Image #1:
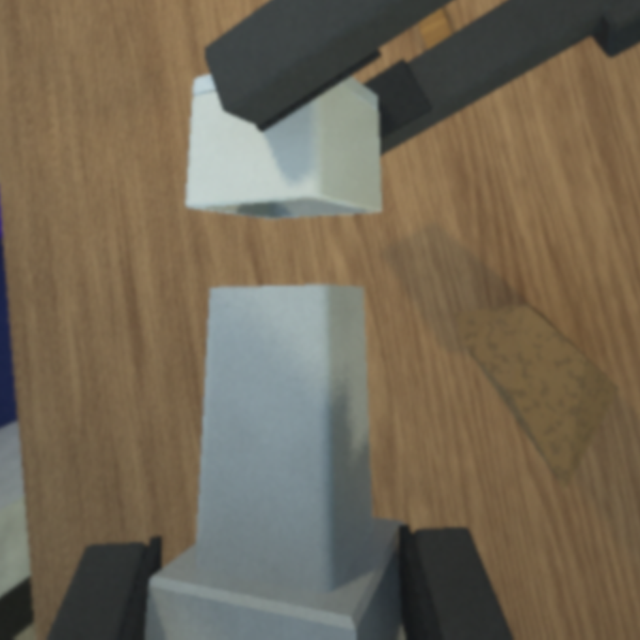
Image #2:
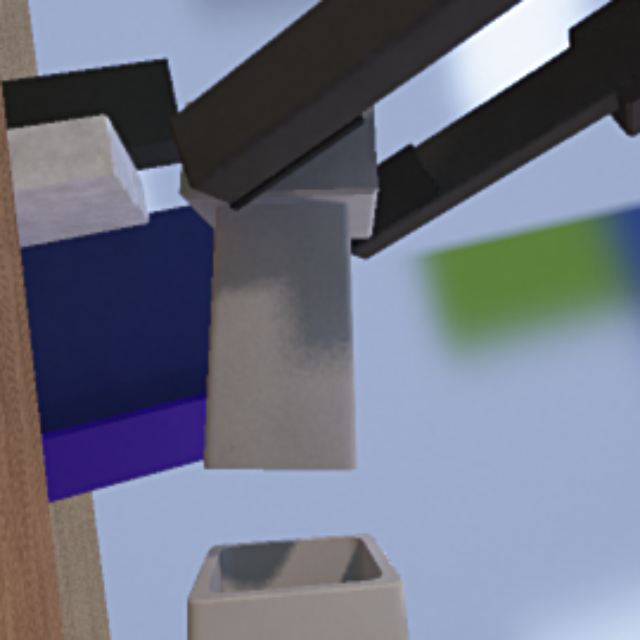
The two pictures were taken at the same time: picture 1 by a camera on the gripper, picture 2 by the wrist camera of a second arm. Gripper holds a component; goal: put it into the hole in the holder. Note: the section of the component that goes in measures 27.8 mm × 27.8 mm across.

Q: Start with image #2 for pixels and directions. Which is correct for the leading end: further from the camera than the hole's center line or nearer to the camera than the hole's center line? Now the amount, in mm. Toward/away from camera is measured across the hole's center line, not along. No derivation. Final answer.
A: nearer, 0.5 mm
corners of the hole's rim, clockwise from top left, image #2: (221, 547), (360, 536), (386, 579), (204, 594)
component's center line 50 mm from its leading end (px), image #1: (289, 552)
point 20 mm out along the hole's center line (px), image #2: (289, 445)
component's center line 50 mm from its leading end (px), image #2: (288, 216)
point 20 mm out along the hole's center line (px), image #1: (287, 297)
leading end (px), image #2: (287, 458)
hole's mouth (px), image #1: (288, 209)
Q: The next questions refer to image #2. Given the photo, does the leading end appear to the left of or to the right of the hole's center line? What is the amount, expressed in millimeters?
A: left, 0.5 mm
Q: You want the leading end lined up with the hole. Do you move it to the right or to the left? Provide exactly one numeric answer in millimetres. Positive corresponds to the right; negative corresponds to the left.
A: +0.5
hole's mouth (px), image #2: (293, 561)
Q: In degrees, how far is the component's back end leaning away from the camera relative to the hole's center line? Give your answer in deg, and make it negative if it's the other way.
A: -2
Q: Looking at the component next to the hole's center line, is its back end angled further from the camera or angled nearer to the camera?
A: nearer
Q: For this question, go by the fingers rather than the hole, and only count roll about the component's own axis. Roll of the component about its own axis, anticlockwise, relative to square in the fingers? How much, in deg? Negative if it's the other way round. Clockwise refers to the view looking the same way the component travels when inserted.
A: +25
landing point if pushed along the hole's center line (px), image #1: (291, 209)
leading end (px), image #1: (291, 287)
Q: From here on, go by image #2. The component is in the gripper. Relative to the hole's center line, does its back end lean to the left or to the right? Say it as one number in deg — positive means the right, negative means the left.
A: +3
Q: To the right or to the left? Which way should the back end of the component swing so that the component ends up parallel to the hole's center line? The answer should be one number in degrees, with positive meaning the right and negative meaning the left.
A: -3
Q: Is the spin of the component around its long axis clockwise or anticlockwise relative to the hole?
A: clockwise
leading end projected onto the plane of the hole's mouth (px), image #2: (291, 562)
